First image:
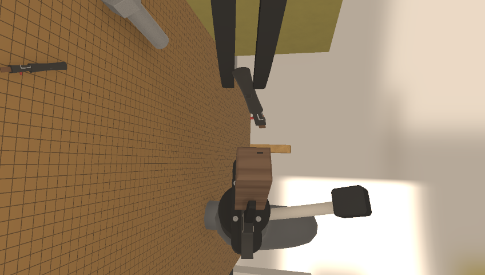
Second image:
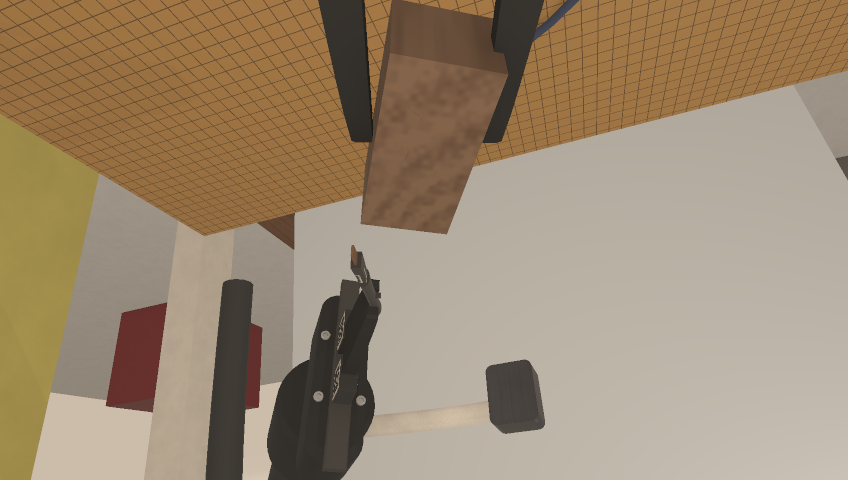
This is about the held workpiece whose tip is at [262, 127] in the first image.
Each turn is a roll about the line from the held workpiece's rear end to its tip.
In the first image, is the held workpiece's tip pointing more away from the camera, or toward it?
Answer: away
